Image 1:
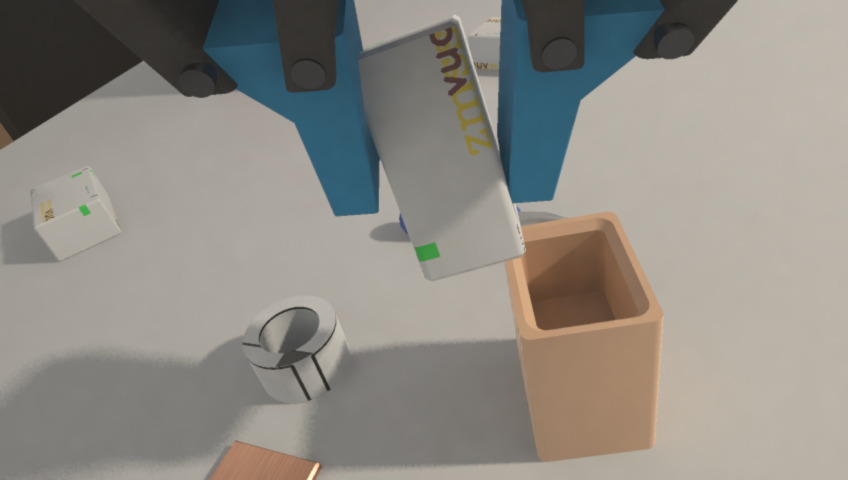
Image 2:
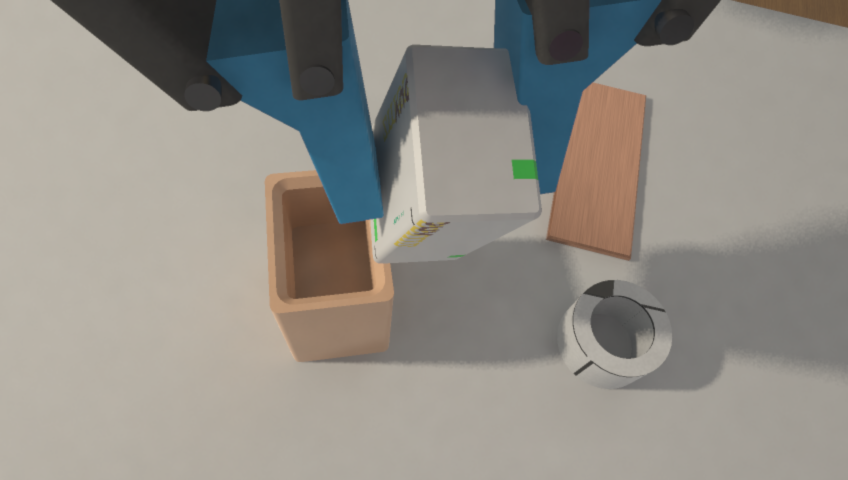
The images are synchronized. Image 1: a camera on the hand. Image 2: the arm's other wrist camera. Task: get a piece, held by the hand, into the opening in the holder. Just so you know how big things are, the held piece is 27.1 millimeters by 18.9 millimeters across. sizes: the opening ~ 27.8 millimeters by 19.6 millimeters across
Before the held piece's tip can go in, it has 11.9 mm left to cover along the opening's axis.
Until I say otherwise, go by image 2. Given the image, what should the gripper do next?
Swing the piece's tail end 9° left and 15° to the far side, pivoting on its leading end. Shift the piece 18.7 mm left and 2.3 mm to the near side. Then guide it straight in.
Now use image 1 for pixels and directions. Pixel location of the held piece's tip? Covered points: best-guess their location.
(475, 241)
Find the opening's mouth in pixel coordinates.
(572, 269)
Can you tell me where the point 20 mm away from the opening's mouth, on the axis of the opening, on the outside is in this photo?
(567, 190)
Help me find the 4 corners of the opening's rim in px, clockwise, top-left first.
(516, 236), (602, 221), (640, 308), (537, 324)
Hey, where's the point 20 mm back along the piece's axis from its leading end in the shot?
(443, 148)
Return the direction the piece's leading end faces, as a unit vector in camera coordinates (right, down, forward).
[0.32, 0.88, 0.35]
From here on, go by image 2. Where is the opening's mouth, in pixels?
(327, 234)
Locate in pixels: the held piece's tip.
(412, 199)
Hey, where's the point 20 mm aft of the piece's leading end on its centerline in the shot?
(436, 172)
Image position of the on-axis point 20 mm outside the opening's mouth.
(320, 189)
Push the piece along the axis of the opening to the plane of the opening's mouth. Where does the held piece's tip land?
(408, 224)
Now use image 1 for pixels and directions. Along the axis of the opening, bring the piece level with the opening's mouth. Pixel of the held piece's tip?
(483, 285)
